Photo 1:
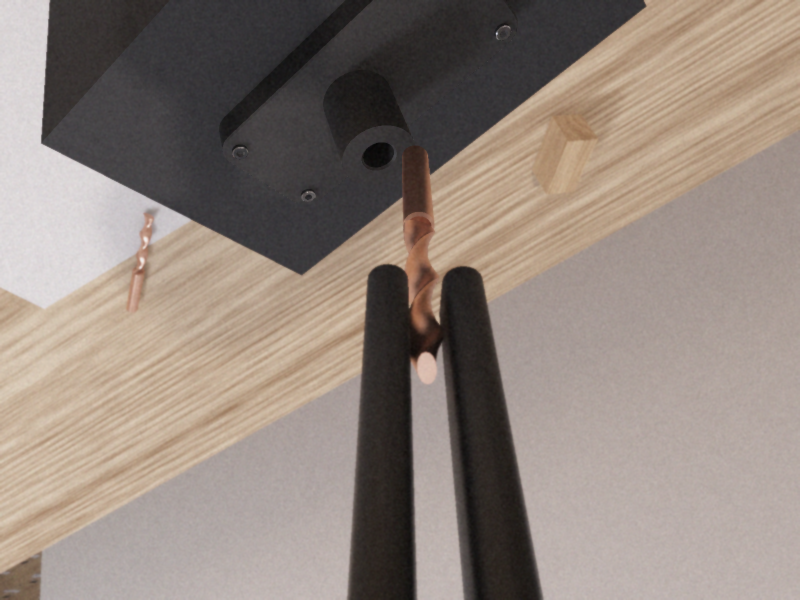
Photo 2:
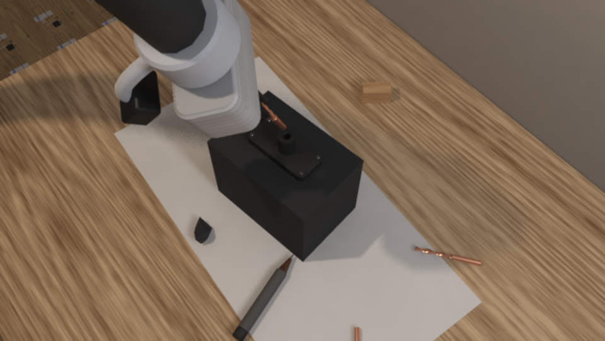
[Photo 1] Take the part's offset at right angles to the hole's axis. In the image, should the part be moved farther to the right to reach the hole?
No

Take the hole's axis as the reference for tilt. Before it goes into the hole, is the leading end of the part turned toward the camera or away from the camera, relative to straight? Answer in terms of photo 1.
away

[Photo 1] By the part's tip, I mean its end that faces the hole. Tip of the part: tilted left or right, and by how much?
Right by 9°
